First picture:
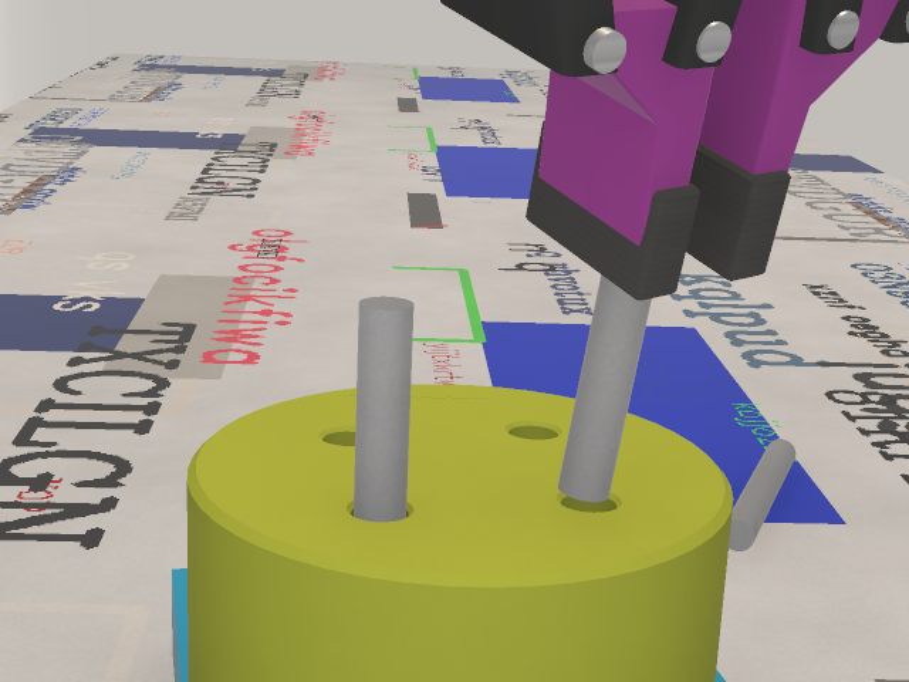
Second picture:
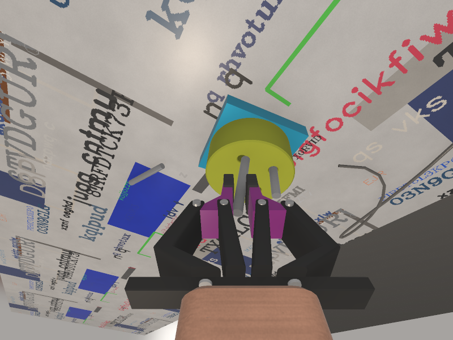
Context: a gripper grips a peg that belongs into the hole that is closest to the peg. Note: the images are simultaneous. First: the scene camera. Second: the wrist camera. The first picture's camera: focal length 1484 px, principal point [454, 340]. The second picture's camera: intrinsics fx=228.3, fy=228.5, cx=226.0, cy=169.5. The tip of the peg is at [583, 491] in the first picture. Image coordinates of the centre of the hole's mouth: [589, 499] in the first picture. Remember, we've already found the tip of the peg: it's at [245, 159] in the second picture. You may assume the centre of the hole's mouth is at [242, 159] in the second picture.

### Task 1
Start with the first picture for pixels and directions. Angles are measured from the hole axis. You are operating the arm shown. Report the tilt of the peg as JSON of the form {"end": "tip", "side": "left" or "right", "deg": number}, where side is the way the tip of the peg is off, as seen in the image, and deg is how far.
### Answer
{"end": "tip", "side": "left", "deg": 7}
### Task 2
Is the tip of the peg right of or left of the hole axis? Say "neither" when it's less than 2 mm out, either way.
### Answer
neither
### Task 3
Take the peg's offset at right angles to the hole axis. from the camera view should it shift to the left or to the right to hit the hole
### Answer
to the right
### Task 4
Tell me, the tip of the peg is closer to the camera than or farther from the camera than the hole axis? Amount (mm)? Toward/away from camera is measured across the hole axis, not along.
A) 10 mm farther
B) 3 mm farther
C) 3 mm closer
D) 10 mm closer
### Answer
C
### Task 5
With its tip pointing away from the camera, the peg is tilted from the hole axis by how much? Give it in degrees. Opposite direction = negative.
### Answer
0
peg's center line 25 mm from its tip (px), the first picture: [620, 317]
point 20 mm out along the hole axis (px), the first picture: [599, 362]
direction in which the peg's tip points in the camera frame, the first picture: [-0.17, 0.94, 0.28]
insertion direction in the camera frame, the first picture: [-0.04, 0.96, 0.27]
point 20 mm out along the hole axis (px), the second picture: [241, 176]
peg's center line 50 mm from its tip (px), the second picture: [238, 205]
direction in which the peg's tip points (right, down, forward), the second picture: [0.16, -0.63, 0.76]
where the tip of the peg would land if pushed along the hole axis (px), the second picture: [245, 157]
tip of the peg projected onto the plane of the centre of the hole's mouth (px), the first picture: [582, 508]
